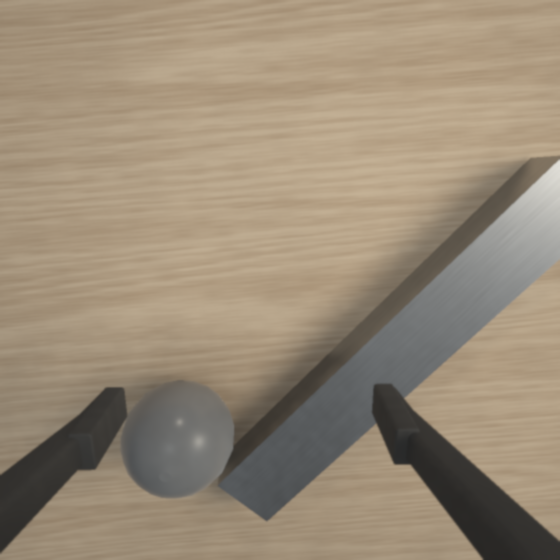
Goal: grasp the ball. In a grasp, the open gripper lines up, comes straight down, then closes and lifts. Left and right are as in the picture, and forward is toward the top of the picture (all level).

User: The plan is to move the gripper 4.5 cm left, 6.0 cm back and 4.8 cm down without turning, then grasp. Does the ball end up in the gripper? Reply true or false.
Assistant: true

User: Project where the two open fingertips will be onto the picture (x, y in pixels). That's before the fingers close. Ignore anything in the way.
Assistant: [86, 450] and [265, 447]

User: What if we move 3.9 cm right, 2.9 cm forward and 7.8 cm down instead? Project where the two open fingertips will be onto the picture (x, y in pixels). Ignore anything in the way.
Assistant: [236, 281] and [408, 280]

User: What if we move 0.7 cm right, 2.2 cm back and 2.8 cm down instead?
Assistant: [166, 409] and [369, 407]

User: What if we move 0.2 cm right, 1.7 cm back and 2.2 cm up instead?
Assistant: [114, 475] and [388, 471]
